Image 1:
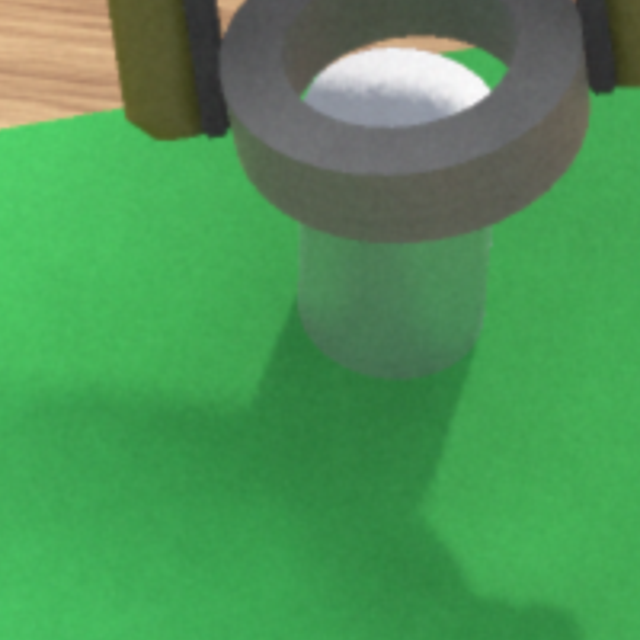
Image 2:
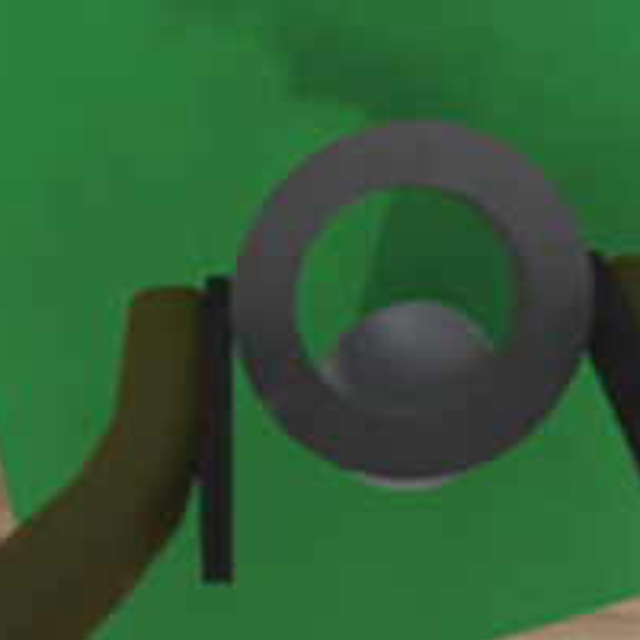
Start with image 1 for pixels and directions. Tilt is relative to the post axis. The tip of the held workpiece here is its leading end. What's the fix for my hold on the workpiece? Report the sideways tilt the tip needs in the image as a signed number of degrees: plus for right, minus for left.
-9°
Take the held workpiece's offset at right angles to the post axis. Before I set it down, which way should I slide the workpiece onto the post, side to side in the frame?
Left
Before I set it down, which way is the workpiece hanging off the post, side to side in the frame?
Right
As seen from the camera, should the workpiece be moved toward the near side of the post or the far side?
far
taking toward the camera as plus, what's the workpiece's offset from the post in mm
+9.5 mm
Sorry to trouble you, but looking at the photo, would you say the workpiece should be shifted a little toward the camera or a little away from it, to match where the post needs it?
away
